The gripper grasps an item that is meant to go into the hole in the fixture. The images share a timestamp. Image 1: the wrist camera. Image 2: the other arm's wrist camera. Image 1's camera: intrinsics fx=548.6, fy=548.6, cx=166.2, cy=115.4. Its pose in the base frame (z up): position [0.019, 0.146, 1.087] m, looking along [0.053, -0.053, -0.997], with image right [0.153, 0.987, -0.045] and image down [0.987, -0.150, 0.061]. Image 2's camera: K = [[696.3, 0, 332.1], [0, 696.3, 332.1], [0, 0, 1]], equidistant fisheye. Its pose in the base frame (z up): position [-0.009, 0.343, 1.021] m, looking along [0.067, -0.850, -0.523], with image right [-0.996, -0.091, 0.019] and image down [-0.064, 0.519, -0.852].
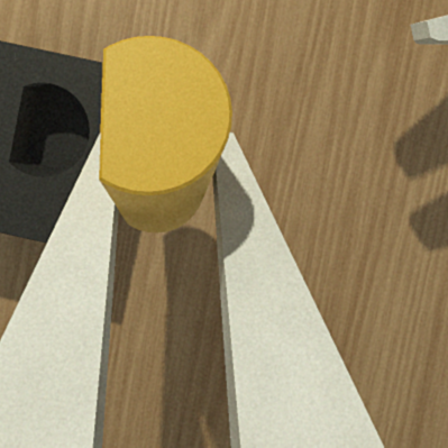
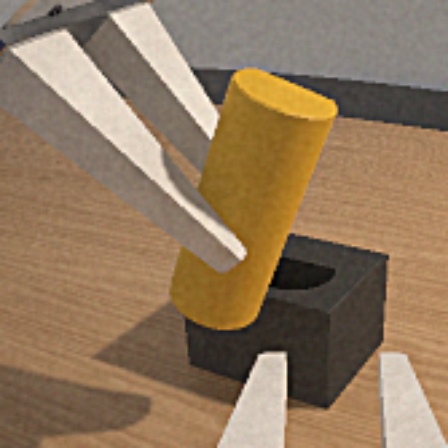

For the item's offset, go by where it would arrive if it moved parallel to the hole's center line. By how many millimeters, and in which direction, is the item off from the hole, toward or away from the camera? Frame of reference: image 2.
32.2 mm toward the camera
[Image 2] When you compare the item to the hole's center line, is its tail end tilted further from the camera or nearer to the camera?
nearer
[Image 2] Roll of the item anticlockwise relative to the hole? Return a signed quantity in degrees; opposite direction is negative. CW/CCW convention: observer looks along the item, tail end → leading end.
12
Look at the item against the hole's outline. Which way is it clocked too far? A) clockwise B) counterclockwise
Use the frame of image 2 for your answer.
B
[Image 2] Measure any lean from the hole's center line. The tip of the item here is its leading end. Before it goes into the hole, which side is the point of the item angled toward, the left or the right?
It's angled toward the left.
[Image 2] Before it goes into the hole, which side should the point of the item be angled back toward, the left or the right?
It should be angled back toward the right.
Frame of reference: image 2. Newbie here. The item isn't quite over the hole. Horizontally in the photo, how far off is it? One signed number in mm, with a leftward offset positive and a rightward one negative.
+31.1 mm
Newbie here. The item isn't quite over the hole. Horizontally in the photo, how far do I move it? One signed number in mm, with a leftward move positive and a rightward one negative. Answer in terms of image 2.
-31.1 mm
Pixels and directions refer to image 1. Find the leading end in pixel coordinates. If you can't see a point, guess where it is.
(156, 183)
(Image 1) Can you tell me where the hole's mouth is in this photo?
(42, 130)
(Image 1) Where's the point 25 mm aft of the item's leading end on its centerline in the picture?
(154, 169)
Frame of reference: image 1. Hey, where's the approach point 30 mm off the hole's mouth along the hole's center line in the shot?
(15, 138)
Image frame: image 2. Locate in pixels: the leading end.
(214, 299)
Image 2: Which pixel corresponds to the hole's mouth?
(293, 270)
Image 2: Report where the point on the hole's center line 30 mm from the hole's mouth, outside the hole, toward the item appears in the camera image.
(293, 202)
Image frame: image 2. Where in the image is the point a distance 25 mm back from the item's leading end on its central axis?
(232, 243)
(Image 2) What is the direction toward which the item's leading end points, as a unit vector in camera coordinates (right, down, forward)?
[-0.35, 0.73, 0.59]
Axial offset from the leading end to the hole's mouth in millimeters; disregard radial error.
5.8 mm
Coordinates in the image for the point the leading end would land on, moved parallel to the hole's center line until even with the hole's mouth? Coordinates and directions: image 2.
(215, 313)
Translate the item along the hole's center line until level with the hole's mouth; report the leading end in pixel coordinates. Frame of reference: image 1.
(157, 180)
